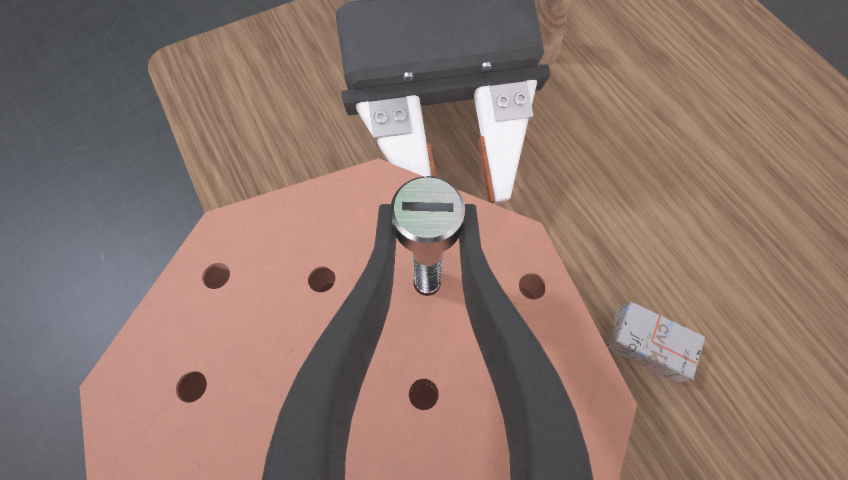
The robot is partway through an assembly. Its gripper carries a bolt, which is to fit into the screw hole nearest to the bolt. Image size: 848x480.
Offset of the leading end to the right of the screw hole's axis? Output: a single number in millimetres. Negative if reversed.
0.2

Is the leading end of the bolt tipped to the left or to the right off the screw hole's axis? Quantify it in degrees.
1° right

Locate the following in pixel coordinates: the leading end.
[427, 281]

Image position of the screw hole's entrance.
[427, 282]

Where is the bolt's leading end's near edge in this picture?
[427, 293]

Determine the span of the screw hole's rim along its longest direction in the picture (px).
27

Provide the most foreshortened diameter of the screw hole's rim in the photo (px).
26

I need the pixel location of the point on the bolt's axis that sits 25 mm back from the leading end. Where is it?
[427, 258]

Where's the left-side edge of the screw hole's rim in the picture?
[413, 281]

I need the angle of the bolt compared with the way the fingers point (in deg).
67

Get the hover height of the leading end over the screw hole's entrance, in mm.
0.2

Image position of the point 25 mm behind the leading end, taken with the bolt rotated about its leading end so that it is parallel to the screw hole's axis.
[428, 258]

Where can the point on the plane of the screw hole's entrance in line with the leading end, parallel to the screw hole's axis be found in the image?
[427, 281]

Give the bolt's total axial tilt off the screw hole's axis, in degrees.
1
